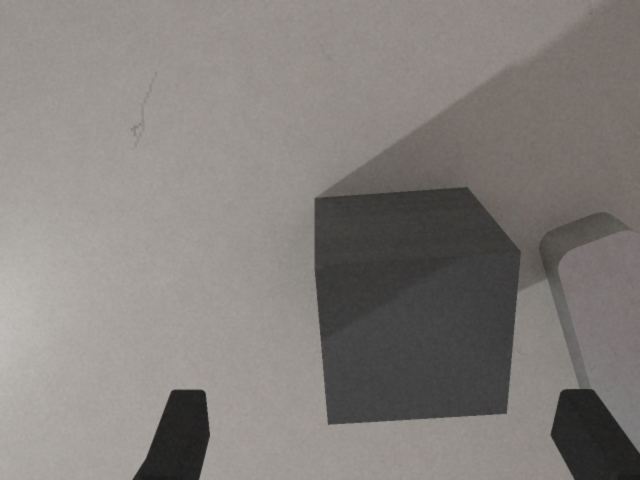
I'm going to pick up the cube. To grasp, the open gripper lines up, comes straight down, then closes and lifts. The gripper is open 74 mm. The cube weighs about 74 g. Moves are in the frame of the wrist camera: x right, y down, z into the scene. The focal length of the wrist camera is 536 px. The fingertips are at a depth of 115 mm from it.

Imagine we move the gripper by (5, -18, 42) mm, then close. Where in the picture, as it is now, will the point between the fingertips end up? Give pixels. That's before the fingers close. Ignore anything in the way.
(383, 303)

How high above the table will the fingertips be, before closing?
10 mm

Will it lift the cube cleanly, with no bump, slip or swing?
Yes
